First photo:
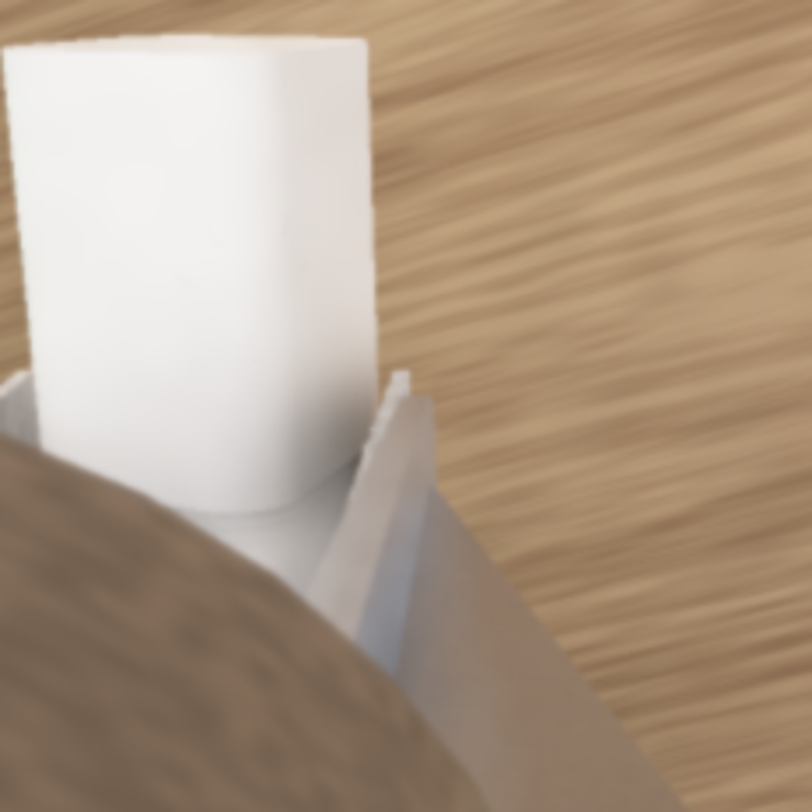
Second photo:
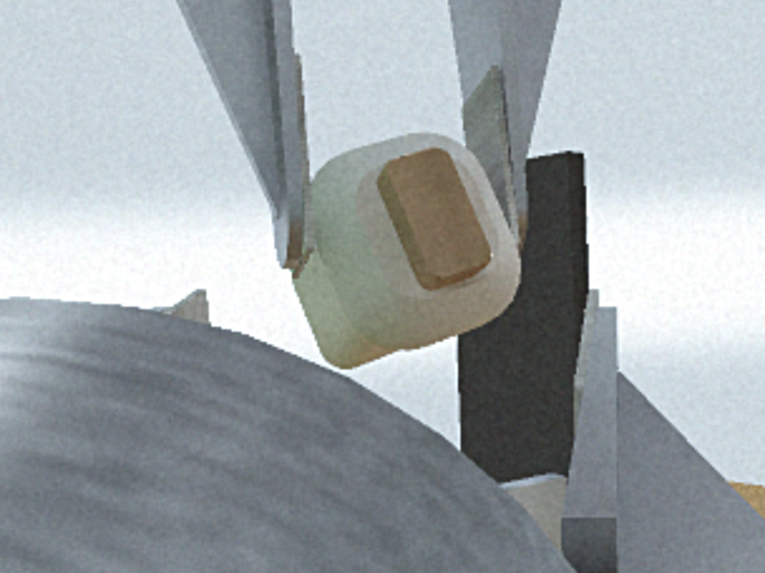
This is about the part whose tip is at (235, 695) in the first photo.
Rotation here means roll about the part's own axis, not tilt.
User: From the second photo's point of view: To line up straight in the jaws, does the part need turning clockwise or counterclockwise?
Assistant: clockwise
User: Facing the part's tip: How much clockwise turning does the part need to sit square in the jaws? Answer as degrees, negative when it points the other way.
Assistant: 17
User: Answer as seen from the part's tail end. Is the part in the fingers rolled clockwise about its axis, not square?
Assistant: yes
